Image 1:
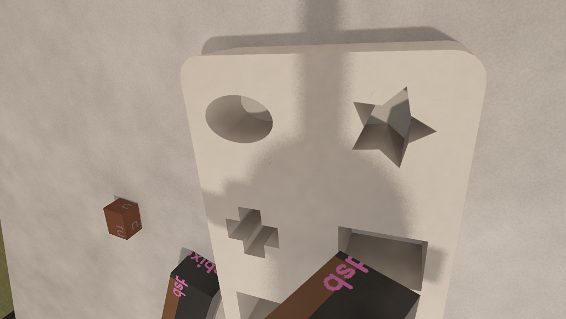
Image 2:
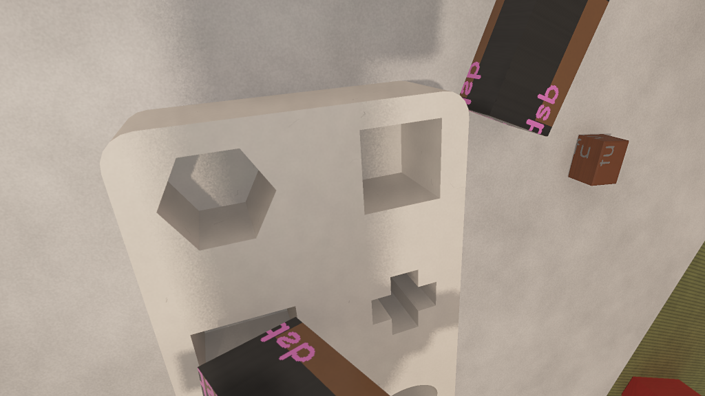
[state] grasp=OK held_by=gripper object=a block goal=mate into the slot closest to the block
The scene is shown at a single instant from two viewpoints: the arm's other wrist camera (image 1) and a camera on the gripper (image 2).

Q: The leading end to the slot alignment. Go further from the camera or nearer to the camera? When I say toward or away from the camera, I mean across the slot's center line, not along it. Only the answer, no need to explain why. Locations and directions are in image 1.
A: nearer
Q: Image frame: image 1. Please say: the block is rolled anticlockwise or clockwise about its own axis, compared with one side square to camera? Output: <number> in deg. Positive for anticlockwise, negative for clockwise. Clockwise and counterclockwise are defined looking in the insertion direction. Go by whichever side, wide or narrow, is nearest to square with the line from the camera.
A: 20
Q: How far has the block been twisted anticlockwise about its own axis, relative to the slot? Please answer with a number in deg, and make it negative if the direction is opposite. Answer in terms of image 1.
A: -4
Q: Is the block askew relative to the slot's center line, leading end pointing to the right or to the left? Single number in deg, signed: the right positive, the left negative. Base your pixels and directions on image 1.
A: 21
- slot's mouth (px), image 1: (379, 258)
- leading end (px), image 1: (374, 292)
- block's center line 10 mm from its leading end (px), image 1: (359, 310)
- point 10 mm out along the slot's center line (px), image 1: (376, 276)
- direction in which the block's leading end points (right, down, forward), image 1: [0.68, -0.33, 0.65]
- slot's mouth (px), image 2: (251, 348)
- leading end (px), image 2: (253, 368)
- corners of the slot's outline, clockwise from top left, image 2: (190, 335), (295, 306), (303, 360), (206, 391)
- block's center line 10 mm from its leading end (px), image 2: (271, 388)
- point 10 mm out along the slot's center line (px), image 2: (254, 370)
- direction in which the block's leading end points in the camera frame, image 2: [-0.66, -0.26, 0.70]
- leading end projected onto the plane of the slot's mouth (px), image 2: (248, 338)
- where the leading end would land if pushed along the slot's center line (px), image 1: (378, 267)
